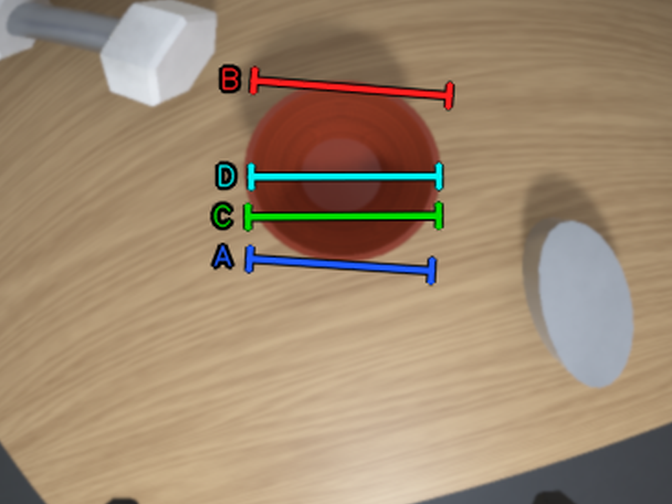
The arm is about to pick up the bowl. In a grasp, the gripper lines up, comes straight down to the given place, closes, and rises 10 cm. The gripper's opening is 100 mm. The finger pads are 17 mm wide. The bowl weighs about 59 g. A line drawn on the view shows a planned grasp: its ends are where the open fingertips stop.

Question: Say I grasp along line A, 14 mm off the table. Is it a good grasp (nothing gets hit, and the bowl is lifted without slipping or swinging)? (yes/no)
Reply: no
